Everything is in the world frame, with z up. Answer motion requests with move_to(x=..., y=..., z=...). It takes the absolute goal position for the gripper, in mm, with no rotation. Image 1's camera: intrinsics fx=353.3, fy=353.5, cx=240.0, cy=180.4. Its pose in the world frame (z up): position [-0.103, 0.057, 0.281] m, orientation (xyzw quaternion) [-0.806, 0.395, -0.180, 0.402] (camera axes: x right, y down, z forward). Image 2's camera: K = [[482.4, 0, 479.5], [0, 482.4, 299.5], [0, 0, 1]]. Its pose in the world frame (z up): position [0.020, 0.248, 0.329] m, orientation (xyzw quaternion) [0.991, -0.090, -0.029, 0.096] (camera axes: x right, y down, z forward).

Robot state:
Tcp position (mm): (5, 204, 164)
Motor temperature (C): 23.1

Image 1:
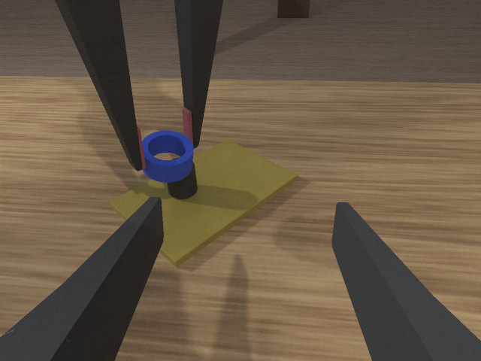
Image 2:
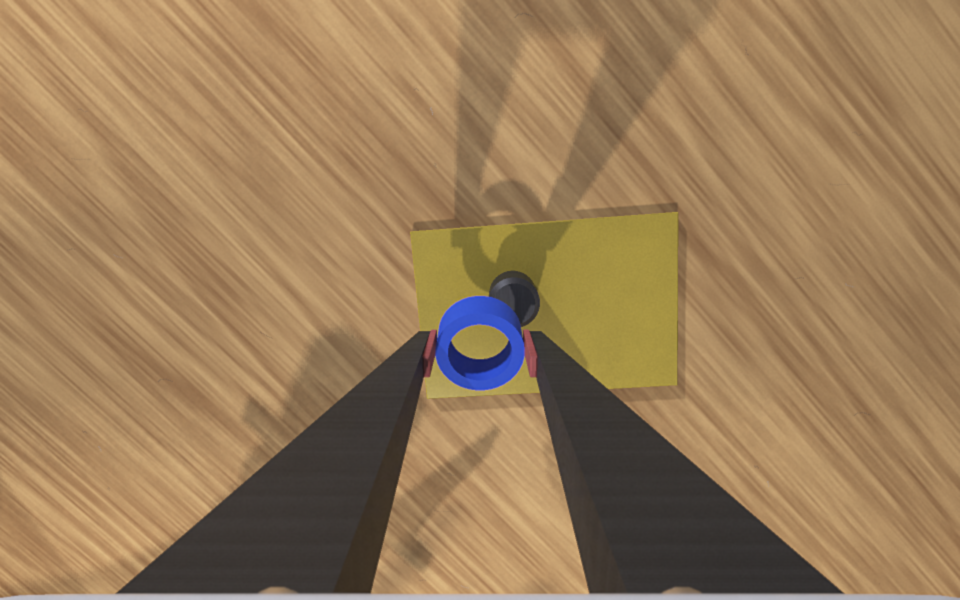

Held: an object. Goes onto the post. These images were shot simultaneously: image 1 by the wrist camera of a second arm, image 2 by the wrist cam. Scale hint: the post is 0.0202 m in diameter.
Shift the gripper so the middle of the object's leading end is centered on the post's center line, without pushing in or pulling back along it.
move_to(x=19, y=210, z=164)
